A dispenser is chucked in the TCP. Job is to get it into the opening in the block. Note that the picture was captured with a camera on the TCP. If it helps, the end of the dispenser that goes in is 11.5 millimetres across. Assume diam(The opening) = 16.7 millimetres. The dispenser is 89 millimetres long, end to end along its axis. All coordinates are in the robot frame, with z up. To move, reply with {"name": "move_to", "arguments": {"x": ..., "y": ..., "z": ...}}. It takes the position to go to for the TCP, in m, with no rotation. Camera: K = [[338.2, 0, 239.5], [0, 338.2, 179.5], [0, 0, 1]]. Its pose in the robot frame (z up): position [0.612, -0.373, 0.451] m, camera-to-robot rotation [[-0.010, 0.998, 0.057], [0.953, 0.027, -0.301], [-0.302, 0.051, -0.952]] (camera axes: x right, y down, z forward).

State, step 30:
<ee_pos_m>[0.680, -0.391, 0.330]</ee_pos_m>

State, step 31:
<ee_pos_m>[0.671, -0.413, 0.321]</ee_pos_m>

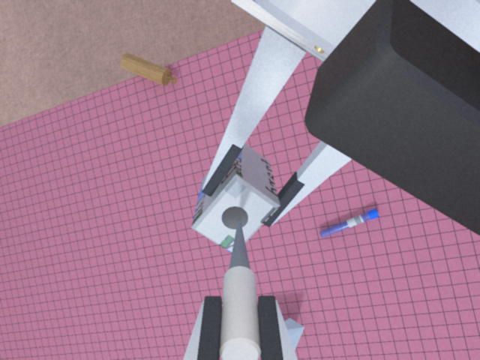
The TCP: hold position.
{"name": "move_to", "arguments": {"x": 0.671, "y": -0.413, "z": 0.321}}

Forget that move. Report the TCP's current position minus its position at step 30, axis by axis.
[-0.009, -0.022, -0.009]

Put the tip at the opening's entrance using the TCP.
{"name": "move_to", "arguments": {"x": 0.670, "y": -0.418, "z": 0.314}}
